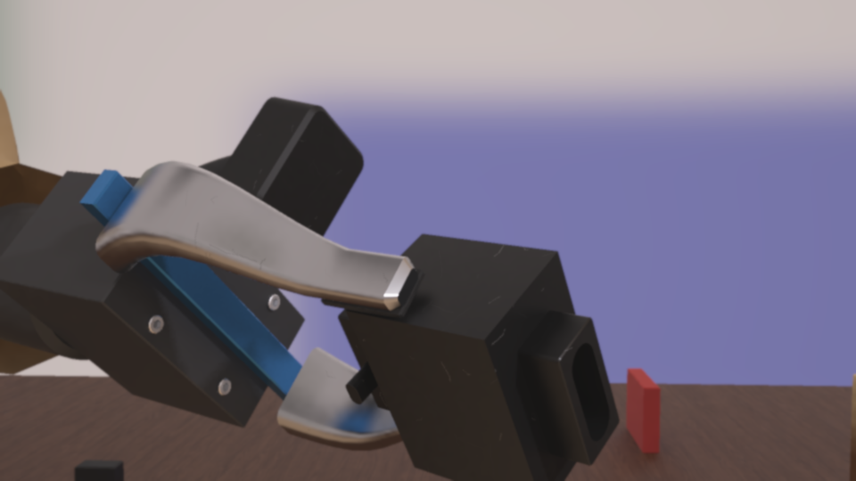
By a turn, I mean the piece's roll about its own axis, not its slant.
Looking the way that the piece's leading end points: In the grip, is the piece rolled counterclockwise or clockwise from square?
counterclockwise
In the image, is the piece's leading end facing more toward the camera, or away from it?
toward
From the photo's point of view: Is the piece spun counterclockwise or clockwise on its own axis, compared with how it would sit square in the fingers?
clockwise
